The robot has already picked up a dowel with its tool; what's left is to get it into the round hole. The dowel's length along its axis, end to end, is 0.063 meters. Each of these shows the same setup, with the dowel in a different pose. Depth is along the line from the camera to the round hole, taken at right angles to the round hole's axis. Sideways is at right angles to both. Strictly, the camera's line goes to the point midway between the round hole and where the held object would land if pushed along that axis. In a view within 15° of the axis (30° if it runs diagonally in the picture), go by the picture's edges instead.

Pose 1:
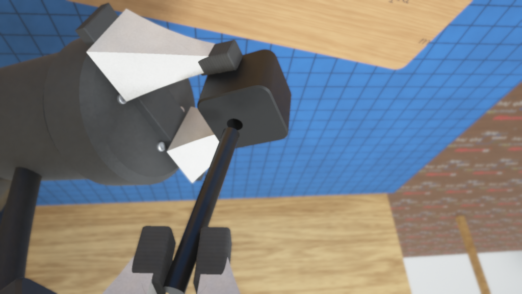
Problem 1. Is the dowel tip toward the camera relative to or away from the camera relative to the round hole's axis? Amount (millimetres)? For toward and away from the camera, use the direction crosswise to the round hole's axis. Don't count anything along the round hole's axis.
Toward, 5.9 mm
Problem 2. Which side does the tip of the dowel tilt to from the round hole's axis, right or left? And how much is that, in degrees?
Right, 5 deg
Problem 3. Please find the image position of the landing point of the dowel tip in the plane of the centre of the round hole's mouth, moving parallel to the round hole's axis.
[235, 114]
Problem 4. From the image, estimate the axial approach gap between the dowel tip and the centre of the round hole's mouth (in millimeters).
11.2 mm

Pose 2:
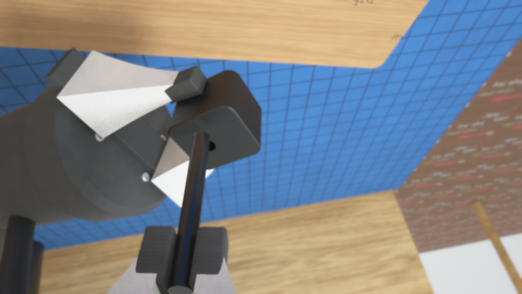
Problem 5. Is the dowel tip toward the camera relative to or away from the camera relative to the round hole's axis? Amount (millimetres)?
Toward, 11.4 mm
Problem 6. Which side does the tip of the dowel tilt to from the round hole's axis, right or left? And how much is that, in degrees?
Left, 2 deg
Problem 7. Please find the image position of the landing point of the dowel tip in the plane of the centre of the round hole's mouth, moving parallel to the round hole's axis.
[203, 125]
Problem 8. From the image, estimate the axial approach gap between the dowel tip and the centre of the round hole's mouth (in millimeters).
6.8 mm

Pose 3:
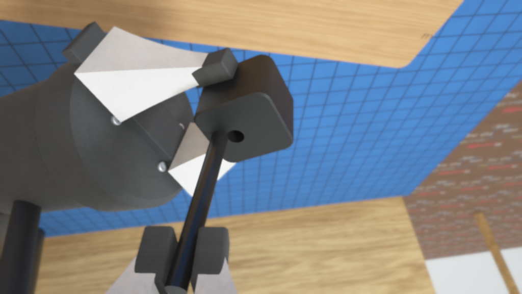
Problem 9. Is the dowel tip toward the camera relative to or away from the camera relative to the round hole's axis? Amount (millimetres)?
Away, 1.7 mm
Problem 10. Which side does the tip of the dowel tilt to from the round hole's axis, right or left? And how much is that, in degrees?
Right, 3 deg
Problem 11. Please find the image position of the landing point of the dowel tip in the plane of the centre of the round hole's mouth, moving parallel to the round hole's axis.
[219, 136]
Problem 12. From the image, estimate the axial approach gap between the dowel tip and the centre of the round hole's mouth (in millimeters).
0.3 mm

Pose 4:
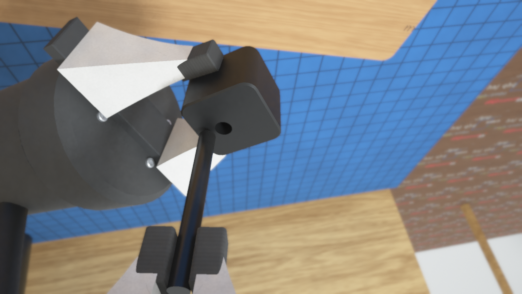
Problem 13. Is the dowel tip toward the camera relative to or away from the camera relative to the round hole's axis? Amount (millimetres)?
Away, 3.7 mm
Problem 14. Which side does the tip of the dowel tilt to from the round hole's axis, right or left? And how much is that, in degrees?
0 deg
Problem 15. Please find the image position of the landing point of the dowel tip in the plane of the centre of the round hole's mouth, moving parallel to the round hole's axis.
[208, 132]
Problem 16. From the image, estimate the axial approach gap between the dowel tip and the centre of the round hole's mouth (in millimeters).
2.1 mm

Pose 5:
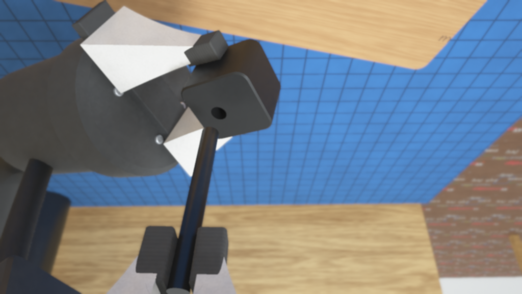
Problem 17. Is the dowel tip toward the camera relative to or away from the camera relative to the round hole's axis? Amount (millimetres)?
Toward, 2.9 mm
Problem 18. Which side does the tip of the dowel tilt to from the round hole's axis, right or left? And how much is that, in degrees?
Left, 8 deg
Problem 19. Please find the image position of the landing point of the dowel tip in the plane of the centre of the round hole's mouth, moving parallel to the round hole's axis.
[220, 108]
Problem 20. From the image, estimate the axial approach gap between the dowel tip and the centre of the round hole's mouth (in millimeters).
15.1 mm
